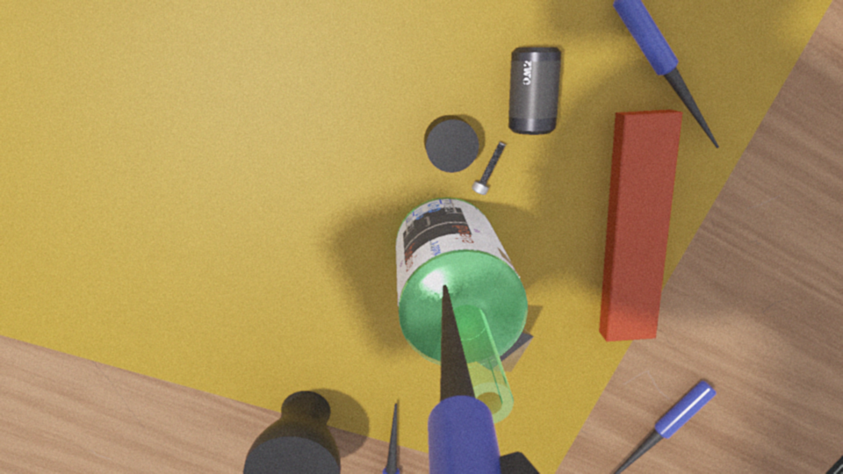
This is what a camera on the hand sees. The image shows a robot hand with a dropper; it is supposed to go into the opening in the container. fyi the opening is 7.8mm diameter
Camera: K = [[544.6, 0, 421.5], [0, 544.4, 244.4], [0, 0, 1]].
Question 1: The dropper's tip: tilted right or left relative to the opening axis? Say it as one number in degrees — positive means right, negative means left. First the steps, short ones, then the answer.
Tip at x=444, y=286
50 mm back along its center line: x=462, y=440
If it were straight, that would be at x=478, y=436
The difference has a component of 16.7 px left
At about 7.06 px/mm, that's 16.7 / 7.06 = 2.4 mm
Its back end leans asin(2.4 / 50) = 3° that way, so its tip points right
Final answer: 3

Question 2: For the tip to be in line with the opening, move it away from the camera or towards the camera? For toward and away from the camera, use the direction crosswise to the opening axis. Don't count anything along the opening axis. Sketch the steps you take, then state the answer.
Tip at x=444, y=286, opening at x=488, y=403
Gap along the axis ≈ 11.2 mm
Pushed straight in, it lands at x=440, y=267
Its miss has a component of 143.2 px towards the camera
Scale that way ≈ 3.34 px/mm
Offset = 143.2 / 3.34 = 42.9 mm
Final answer: away

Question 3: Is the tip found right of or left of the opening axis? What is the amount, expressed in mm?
3.3 mm left

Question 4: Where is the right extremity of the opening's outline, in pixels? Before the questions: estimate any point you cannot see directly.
x=502, y=400

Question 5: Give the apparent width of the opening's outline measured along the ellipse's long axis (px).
28

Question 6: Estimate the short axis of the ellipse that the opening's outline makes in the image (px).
23

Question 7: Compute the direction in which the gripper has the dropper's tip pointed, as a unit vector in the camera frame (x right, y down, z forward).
[-0.01, -0.37, 0.93]

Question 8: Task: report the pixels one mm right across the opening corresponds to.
3.7

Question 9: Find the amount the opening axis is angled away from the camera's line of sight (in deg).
38

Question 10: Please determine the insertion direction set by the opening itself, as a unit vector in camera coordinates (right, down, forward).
[-0.06, -0.35, 0.94]

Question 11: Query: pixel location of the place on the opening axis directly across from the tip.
x=495, y=431
